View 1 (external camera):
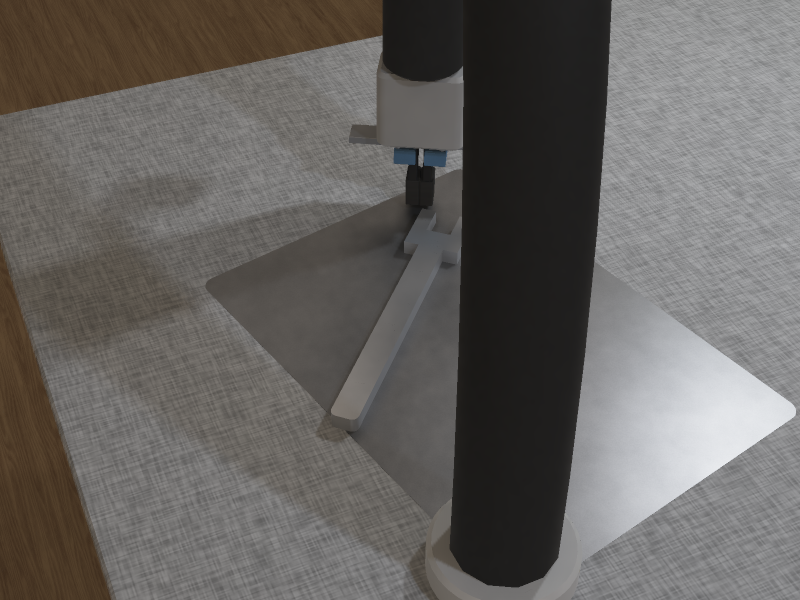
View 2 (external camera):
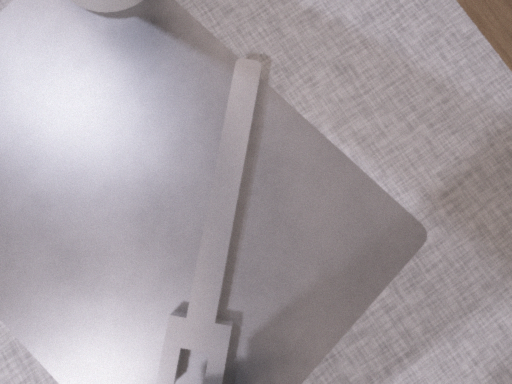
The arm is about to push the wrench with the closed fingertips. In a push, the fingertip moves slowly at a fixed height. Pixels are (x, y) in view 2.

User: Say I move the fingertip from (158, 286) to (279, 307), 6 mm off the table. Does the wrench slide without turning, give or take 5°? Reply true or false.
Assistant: false
